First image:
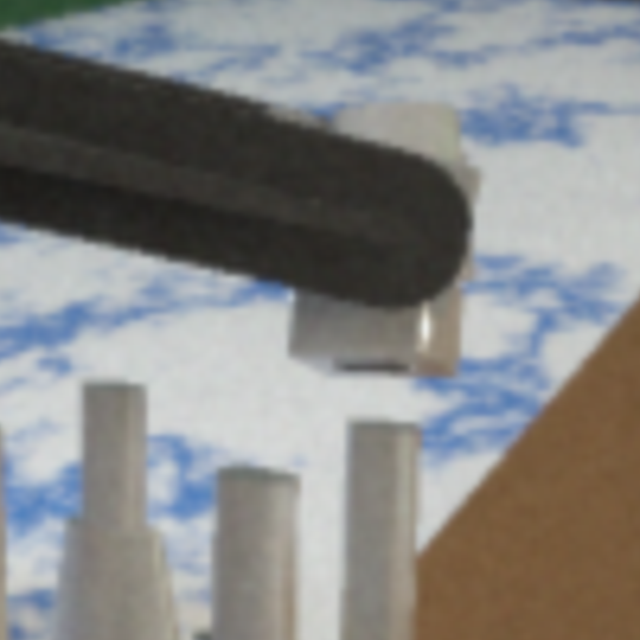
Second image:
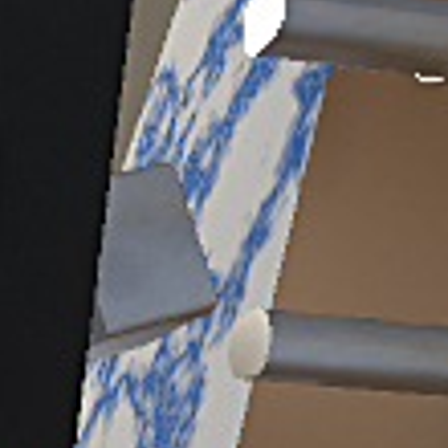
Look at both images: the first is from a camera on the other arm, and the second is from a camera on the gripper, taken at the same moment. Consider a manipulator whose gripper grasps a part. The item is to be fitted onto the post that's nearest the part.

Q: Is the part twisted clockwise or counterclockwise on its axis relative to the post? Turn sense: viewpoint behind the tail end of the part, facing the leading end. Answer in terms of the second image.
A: Counterclockwise

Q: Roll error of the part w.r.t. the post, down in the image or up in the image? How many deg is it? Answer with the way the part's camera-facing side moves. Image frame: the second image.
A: Up, 5 degrees

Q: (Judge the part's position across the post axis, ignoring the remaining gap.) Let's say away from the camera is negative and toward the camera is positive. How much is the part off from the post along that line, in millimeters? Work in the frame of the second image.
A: -4 mm

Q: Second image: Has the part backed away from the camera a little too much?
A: Yes

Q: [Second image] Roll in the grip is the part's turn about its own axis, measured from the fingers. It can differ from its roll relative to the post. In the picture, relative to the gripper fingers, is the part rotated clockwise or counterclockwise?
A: It's rotated clockwise.

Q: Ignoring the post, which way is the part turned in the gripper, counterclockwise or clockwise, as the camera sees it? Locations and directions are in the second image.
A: It's turned clockwise in the gripper.

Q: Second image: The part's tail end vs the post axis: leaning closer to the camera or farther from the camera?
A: Closer

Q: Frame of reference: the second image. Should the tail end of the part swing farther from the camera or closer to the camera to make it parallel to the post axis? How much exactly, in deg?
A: Farther, 11 degrees

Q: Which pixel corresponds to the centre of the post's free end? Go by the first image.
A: (383, 424)

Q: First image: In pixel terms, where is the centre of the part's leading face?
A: (373, 367)

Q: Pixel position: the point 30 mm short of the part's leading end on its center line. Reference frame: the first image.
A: (392, 150)

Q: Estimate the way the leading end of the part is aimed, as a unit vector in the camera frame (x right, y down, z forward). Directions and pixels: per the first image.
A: [-0.05, 0.99, -0.15]

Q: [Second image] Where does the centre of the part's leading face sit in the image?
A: (156, 258)

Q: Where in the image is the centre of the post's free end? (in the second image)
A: (248, 344)

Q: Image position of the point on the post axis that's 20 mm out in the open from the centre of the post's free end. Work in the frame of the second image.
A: (56, 327)

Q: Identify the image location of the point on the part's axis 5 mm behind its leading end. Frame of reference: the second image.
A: (113, 269)

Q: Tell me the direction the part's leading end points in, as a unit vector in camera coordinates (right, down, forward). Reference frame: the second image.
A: [0.91, -0.26, 0.31]

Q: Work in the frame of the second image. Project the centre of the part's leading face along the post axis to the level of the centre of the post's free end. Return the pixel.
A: (244, 266)

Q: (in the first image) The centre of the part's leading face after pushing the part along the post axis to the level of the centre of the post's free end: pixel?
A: (370, 437)

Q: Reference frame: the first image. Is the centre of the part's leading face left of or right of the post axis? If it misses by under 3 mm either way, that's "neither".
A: neither
